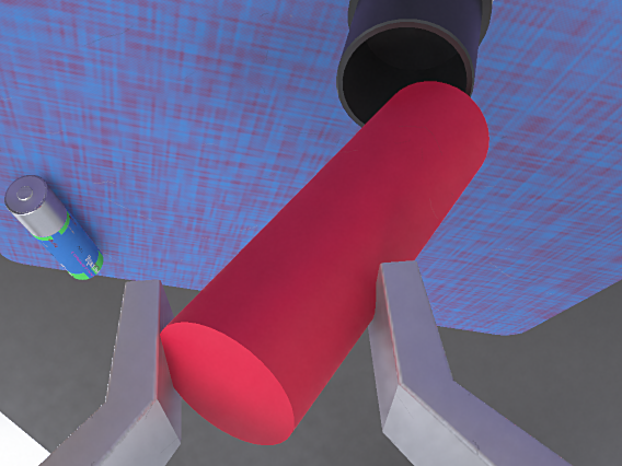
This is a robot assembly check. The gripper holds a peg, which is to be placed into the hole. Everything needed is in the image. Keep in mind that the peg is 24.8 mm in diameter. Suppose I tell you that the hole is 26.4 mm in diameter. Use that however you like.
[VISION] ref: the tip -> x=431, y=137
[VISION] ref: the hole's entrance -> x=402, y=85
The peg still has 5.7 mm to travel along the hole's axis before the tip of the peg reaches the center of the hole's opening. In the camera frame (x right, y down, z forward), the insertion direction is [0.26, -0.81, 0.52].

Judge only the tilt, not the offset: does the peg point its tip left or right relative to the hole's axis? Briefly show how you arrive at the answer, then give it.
Tip at x=431, y=137
50 mm back along its center line: x=323, y=266
If it were straight, that would be at x=403, y=317
The difference has a component of 86.7 px left
At about 5.68 px/mm, that's 86.7 / 5.68 = 15.3 mm
Its rear end leans asin(15.3 / 50) = 18° that way, so its tip points right
So: Right
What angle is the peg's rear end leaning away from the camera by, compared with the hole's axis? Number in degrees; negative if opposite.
-8
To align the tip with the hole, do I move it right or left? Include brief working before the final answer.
Tip at x=431, y=137, hole at x=402, y=85
Gap along the axis ≈ 5.7 mm
Pushed straight in, it lands at x=434, y=121
Its miss has a component of 37.8 px right
Scale that way ≈ 4.64 px/mm
Offset = 37.8 / 4.64 = 8.1 mm
So: Left
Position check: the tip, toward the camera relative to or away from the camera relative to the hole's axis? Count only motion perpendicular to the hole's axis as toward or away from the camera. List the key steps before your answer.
Tip at x=431, y=137, hole at x=402, y=85
Gap along the axis ≈ 5.7 mm
Pushed straight in, it lands at x=434, y=121
Its miss has a component of 32.2 px away from the camera
Scale that way ≈ 3.99 px/mm
Offset = 32.2 / 3.99 = 8.1 mm
So: Away
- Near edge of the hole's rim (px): x=412, y=27
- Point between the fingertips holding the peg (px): x=271, y=305
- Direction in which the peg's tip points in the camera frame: [0.55, -0.64, 0.55]
